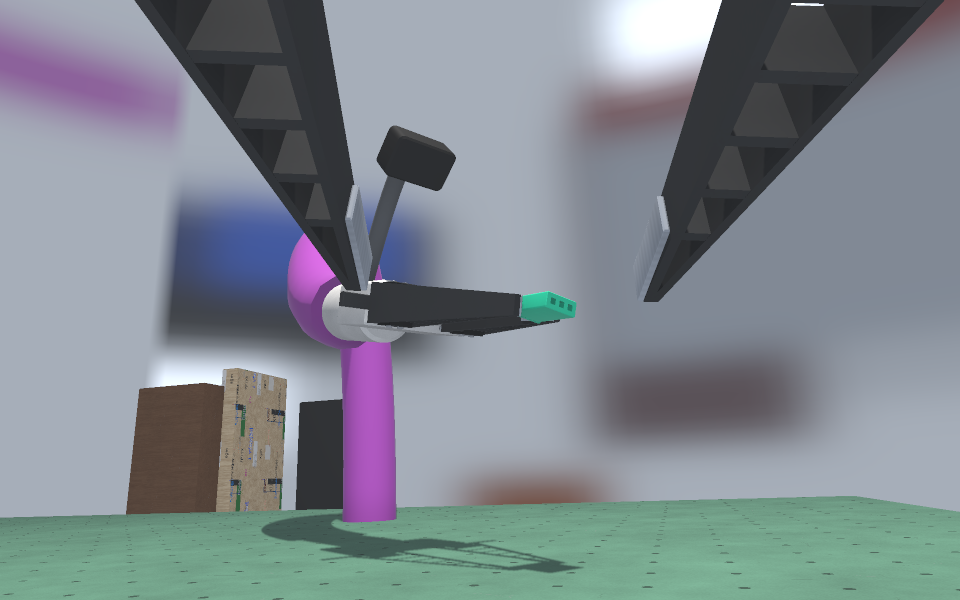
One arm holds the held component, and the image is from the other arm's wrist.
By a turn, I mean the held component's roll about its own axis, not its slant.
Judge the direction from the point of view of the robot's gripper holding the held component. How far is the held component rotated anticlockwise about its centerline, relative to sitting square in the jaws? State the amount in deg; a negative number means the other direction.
9
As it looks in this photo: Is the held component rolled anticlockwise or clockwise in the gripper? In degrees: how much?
Clockwise, 9°
